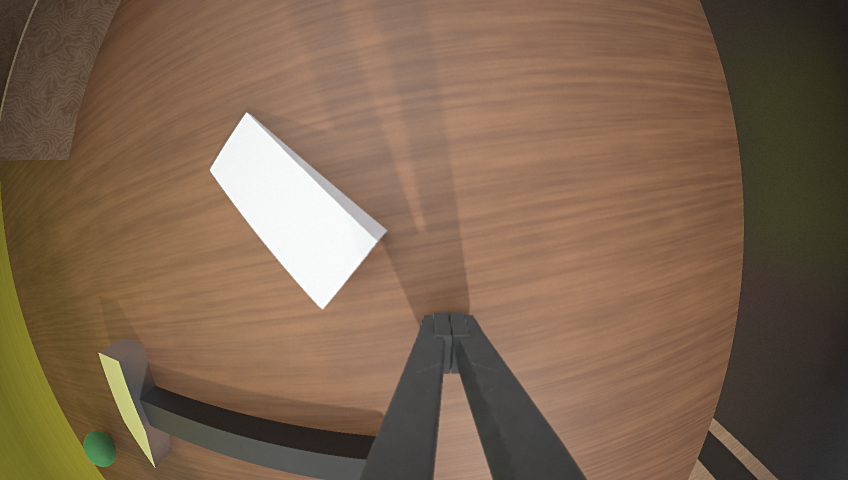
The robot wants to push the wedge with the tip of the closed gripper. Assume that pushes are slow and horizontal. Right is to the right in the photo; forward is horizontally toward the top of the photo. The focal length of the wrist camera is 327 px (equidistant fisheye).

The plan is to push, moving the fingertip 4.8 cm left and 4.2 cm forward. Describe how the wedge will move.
It slides along with almost no turn.

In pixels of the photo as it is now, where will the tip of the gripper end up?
(341, 240)
